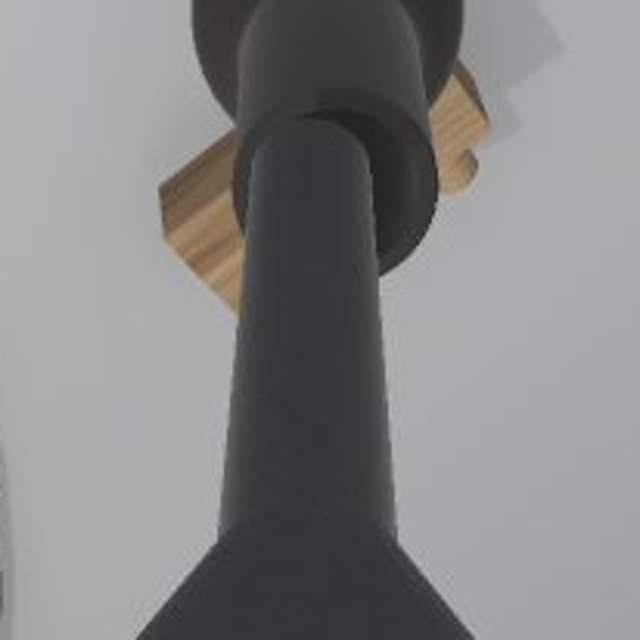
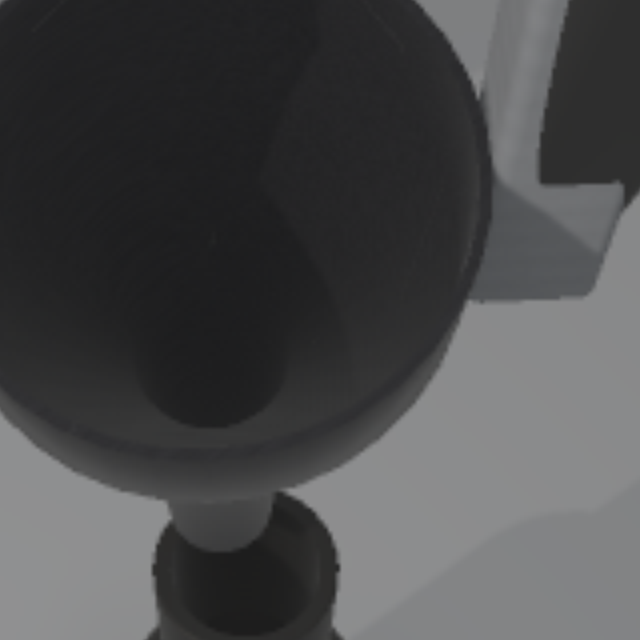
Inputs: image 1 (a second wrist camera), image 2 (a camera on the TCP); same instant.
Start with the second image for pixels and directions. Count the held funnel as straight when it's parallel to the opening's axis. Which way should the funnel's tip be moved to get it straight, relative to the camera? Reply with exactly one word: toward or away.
toward
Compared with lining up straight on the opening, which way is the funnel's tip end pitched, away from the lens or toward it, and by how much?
Away from the lens, 11°
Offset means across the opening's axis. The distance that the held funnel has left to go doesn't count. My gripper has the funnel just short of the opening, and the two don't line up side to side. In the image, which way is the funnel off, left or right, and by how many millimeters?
Left, 2.7 mm
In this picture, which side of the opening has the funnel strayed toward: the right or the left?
It has strayed toward the left.
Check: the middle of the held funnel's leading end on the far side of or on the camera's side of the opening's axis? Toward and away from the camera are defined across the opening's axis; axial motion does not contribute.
Far side
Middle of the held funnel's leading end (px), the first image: (310,172)
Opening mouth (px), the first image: (335,193)
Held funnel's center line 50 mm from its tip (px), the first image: (307,567)
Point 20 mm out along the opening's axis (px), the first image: (339,286)
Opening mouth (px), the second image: (245,566)
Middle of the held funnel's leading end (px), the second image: (220,501)
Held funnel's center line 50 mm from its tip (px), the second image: (210,350)
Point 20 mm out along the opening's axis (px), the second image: (246,489)
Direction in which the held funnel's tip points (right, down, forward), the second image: [0.07, 0.18, 0.98]
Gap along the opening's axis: 6.8 mm
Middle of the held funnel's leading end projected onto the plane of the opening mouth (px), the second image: (221,527)
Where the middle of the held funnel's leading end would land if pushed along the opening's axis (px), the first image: (310,143)
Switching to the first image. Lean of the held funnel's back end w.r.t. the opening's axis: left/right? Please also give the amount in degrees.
Left, 1°
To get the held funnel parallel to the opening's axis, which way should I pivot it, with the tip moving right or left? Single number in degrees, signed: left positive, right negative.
1
